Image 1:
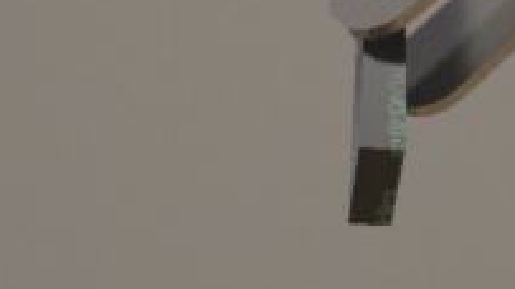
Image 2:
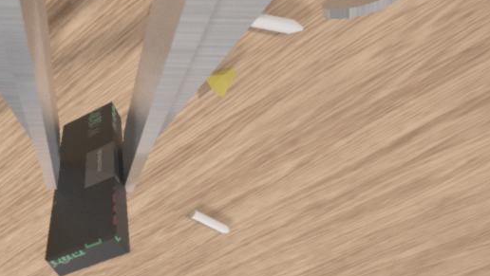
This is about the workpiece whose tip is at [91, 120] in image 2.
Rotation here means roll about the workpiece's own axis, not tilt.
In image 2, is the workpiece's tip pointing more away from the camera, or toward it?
away

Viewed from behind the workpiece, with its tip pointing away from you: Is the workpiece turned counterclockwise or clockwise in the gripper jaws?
counterclockwise

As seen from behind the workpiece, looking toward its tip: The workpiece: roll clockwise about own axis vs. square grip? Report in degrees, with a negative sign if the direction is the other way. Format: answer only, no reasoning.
-31

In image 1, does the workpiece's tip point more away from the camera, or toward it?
toward
